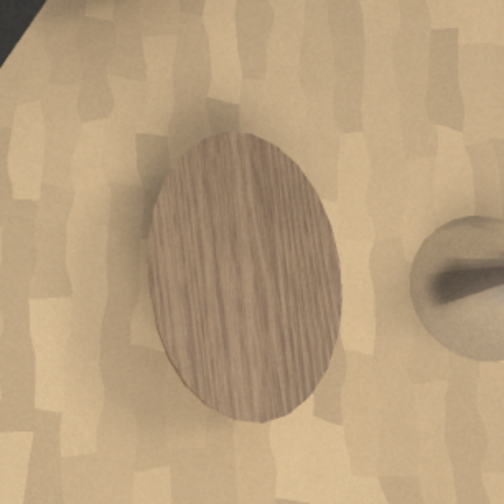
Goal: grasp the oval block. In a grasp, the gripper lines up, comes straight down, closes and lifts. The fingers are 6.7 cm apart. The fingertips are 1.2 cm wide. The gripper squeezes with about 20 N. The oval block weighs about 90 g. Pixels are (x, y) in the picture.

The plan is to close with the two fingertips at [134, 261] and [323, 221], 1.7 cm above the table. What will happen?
It's held firmly, and lifts cleanly.
